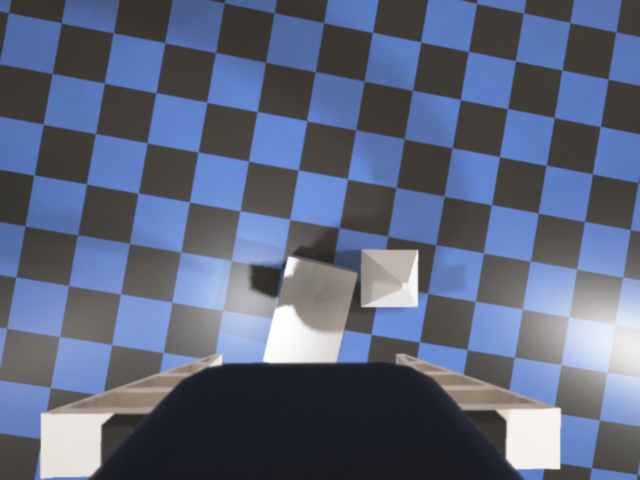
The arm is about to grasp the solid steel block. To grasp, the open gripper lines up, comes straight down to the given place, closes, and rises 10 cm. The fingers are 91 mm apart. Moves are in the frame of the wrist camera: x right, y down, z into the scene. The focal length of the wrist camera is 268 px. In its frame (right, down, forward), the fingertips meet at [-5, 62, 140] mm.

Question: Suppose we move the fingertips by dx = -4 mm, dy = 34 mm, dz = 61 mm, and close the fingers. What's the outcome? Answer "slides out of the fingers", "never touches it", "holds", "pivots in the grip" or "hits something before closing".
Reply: slides out of the fingers

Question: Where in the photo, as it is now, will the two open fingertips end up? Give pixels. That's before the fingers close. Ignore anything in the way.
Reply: [246, 368] and [367, 368]

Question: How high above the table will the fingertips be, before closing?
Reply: 16 mm

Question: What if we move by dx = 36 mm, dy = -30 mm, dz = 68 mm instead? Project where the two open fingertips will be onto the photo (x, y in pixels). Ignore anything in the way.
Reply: [300, 281] and [417, 281]

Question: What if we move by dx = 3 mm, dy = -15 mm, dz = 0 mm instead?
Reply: [227, 329] and [401, 329]

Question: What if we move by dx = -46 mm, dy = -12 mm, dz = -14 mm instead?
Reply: [111, 346] and [307, 345]

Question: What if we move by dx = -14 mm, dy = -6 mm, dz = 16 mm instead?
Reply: [207, 337] and [363, 336]

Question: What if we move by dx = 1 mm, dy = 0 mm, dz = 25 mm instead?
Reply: [238, 341] and [386, 340]

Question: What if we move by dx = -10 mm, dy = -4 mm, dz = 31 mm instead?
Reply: [224, 331] and [367, 331]
